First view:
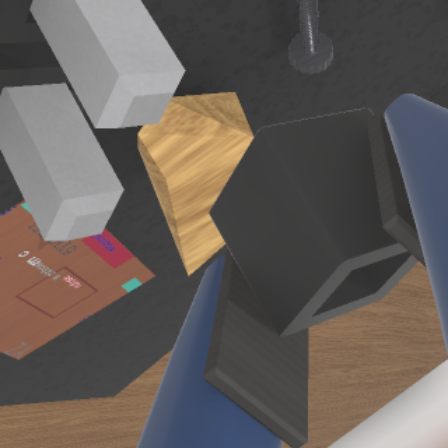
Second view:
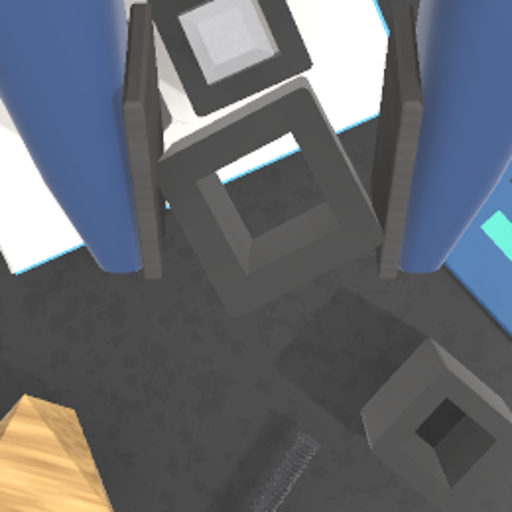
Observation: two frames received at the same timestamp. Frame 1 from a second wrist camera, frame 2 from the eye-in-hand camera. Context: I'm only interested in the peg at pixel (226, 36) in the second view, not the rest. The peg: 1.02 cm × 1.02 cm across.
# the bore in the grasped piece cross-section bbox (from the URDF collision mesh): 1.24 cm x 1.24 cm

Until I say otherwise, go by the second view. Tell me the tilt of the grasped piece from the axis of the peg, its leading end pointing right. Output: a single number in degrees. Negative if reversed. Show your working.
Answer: Leading end at (271, 177)
20 mm back along its center line: (268, 202)
If it were straight, that would be at (274, 199)
The difference has a component of 5.5 px left
At about 8.6 px/mm, that's 5.5 / 8.6 = 0.6 mm
Its rear end leans asin(0.6 / 20) = 2° that way, so its leading end points right
Answer: 2
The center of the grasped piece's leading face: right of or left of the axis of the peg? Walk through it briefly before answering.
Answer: Leading end at (271, 177), peg at (226, 36)
Gap along the axis ≈ 10.7 mm
Pushed straight on, it lands at (270, 168)
Its miss has a component of 44.5 px right
Scale that way ≈ 7.16 px/mm
Offset = 44.5 / 7.16 = 6.2 mm
Answer: Right
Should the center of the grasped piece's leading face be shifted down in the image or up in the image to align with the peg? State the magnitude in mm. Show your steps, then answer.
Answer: Leading end at (271, 177), peg at (226, 36)
Gap along the axis ≈ 10.7 mm
Pushed straight on, it lands at (270, 168)
Its miss has a component of 131.9 px down in the image
Scale that way ≈ 7.2 px/mm
Offset = 131.9 / 7.2 = 18.3 mm
Answer: Up, 18.3 mm
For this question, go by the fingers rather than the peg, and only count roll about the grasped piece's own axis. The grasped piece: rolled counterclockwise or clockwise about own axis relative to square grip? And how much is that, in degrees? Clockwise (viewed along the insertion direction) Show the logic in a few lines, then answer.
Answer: Across its leading end, its midline runs from (204, 212) to (340, 142)
Square in the fingers, that would run from (195, 177) to (348, 178)
So it's rolled about 28° counterclockwise
Answer: Counterclockwise, 28°
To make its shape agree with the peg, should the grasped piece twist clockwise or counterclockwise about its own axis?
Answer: Clockwise
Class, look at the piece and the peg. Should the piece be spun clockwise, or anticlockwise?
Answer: clockwise
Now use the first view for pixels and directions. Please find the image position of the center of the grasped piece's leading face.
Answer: (288, 160)
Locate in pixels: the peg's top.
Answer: (146, 110)
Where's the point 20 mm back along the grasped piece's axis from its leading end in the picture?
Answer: (359, 273)
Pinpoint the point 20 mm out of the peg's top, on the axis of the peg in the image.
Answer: (216, 226)
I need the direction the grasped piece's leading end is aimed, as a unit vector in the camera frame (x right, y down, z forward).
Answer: [-0.49, -0.77, 0.40]
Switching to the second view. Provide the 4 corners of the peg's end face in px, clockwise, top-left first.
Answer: (196, 24), (237, 5), (255, 47), (214, 66)
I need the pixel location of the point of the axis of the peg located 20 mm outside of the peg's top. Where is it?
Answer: (222, 38)
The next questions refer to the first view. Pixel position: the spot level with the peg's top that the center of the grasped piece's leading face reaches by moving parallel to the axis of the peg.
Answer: (252, 106)
